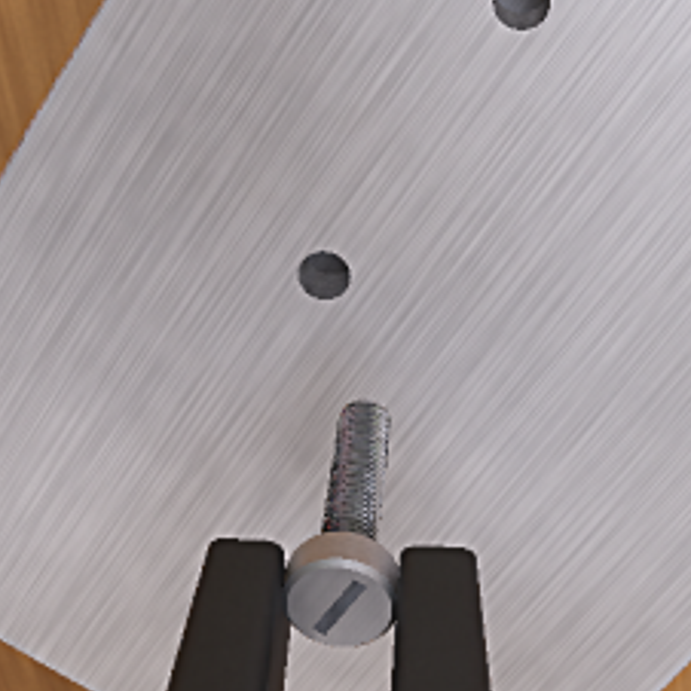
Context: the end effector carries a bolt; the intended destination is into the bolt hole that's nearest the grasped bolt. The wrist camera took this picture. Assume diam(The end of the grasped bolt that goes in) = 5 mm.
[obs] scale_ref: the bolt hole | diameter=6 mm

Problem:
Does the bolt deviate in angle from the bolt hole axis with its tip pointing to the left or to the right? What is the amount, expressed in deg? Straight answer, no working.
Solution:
left, 1.0°
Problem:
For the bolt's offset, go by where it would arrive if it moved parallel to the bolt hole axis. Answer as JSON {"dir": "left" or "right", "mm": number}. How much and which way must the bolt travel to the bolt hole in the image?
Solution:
{"dir": "left", "mm": 7.2}
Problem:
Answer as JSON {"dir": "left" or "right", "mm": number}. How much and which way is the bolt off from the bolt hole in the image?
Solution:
{"dir": "right", "mm": 7.2}
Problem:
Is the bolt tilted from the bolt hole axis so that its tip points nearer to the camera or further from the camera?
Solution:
nearer
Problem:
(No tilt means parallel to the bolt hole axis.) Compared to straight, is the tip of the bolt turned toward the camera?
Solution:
Yes
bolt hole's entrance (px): (324, 275)
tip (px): (365, 419)
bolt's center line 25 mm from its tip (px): (341, 590)
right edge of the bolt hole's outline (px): (350, 281)
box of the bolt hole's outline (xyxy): [297, 251, 350, 299]
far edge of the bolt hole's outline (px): (319, 299)
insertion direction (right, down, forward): [0.04, -0.42, 0.91]
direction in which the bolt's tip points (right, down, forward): [0.03, -0.48, 0.88]
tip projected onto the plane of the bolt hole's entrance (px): (388, 280)
